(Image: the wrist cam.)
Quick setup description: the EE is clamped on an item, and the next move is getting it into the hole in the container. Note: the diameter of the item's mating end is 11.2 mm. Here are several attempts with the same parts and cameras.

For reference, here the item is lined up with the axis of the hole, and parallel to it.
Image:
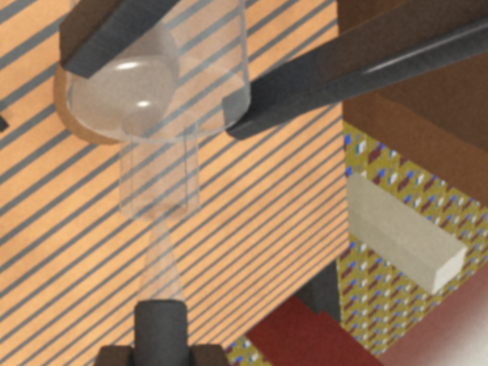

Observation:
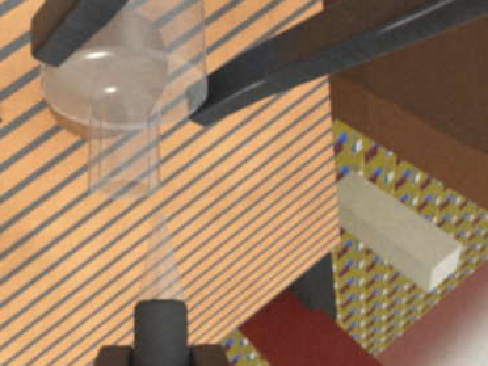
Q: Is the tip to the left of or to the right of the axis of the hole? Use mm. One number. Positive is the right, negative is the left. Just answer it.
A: 9
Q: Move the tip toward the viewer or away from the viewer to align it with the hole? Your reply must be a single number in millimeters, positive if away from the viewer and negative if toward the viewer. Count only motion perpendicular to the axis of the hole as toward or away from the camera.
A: 12
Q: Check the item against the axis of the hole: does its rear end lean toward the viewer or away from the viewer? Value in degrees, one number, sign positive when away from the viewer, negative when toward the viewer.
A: 0

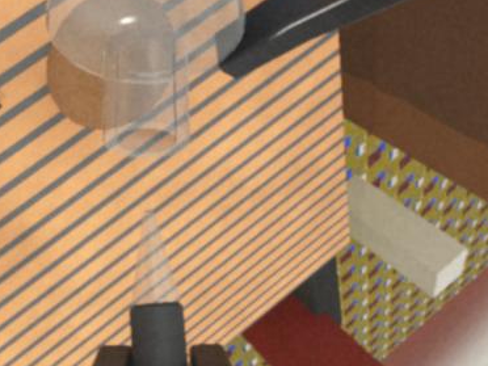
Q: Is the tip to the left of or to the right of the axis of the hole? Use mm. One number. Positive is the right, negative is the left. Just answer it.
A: 0
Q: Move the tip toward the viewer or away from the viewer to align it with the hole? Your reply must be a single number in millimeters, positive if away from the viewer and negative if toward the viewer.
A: -11
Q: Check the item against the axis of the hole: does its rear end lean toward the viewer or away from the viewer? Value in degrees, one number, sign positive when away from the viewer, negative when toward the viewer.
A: 5

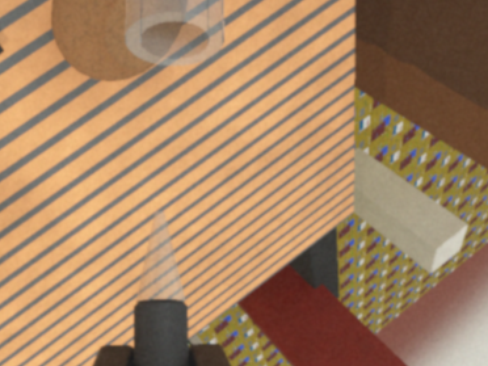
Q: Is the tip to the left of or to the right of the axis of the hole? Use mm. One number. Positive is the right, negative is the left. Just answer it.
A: -3
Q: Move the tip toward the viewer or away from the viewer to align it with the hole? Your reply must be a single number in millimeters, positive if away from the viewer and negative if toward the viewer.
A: -31
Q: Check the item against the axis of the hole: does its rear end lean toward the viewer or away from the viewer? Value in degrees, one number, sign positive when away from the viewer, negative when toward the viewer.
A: -2

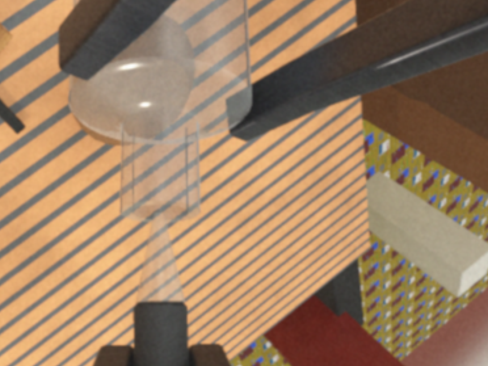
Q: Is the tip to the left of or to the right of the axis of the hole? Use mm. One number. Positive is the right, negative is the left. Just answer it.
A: 0
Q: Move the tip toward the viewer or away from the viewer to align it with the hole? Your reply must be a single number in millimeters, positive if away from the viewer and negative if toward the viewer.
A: 2
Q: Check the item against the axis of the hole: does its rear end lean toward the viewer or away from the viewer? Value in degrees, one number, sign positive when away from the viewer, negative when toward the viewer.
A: 3

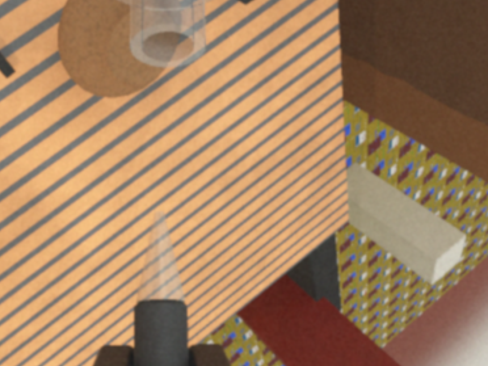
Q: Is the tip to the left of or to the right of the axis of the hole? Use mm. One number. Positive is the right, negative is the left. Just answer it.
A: -3
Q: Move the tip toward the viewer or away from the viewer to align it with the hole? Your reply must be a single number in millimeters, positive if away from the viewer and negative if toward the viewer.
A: -3
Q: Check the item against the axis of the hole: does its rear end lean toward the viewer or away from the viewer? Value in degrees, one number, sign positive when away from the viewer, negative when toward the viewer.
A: 0

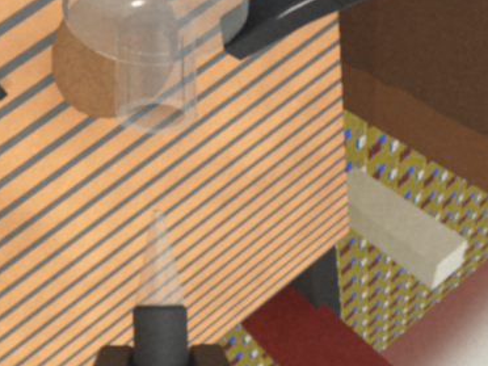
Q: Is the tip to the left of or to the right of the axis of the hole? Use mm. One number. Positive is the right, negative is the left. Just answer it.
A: 0
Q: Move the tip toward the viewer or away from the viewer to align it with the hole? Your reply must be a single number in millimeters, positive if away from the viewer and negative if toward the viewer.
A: -2
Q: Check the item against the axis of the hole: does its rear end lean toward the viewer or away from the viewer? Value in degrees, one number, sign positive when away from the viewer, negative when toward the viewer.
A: 9

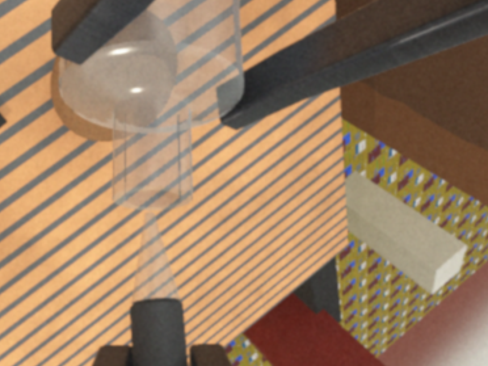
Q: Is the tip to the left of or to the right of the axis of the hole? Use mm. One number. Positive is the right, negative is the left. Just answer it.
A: -1
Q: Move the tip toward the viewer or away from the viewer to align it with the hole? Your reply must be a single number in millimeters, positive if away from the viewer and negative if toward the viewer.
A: -2
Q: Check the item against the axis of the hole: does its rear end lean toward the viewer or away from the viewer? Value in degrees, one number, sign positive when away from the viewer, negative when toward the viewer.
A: -2
